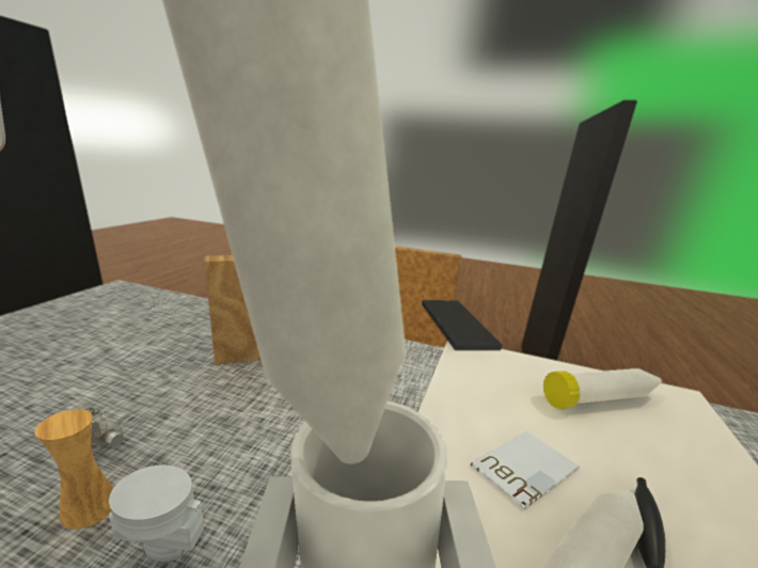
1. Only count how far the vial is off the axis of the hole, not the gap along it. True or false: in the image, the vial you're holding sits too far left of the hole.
True
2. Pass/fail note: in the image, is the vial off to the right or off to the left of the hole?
Off to the left
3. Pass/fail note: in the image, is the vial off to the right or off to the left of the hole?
Off to the left
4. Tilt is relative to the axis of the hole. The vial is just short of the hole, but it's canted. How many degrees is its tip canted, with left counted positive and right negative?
-8°
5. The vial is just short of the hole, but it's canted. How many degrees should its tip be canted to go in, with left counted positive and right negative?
+8°
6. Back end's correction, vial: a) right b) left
a
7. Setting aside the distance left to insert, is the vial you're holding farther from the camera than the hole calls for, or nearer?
Nearer
